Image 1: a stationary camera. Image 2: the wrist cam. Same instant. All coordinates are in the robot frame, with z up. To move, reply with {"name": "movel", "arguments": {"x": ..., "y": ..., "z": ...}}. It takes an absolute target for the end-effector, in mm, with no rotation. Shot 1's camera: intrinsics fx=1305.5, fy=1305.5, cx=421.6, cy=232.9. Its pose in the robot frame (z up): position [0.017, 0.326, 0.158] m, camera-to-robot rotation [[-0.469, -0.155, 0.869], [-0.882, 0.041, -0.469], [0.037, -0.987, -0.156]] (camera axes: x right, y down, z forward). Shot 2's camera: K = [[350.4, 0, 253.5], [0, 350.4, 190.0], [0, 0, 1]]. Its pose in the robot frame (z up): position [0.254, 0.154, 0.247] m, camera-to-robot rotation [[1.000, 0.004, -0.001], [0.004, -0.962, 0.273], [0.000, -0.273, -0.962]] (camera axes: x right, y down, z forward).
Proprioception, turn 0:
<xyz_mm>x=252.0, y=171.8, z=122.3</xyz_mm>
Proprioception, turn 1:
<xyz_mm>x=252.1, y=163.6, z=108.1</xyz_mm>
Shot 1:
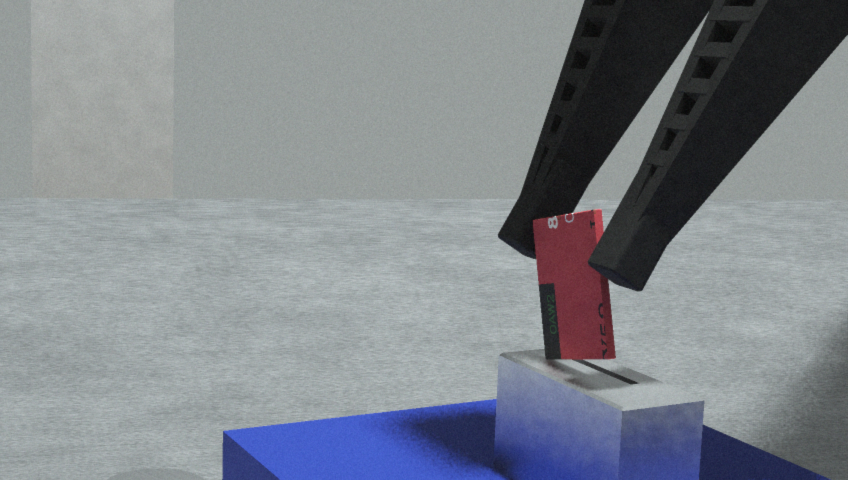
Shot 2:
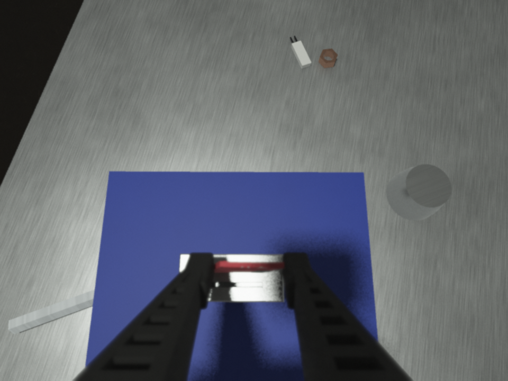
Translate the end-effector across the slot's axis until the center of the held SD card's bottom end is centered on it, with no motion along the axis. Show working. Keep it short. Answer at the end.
Now at x=252.1, y=163.6, z=108.1
Move by x=-0.1, y=-6.2, z=0.0
x: 252.1 - 0.1 = 252.0
y: 163.6 - 6.2 = 157.4
z: 108.1 + 0.0 = 108.1
Answer: {"name": "movel", "arguments": {"x": 252.0, "y": 157.4, "z": 108.1}}

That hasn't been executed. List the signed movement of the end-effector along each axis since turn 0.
x=0.1, y=-8.2, z=-14.2

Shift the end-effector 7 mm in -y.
{"name": "movel", "arguments": {"x": 252.1, "y": 156.6, "z": 108.1}}
